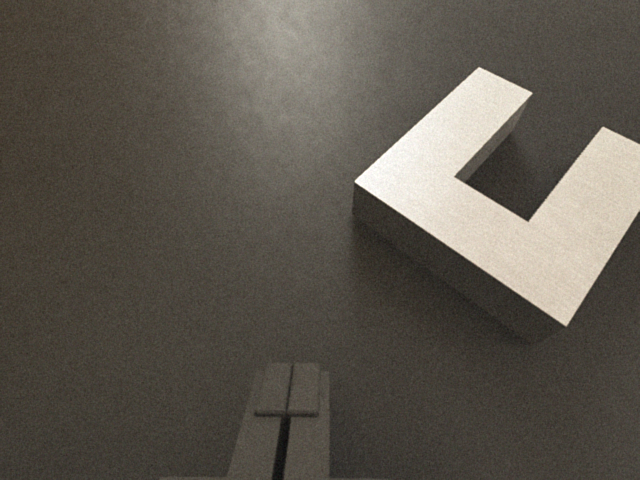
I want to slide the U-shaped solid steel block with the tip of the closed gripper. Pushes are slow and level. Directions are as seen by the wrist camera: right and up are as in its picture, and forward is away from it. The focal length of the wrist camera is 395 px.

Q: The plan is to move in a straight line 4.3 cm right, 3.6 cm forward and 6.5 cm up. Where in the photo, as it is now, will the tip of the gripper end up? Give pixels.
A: (416, 177)

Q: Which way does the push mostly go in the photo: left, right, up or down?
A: up

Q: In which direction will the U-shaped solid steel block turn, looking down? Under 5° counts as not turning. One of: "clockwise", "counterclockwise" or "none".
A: clockwise
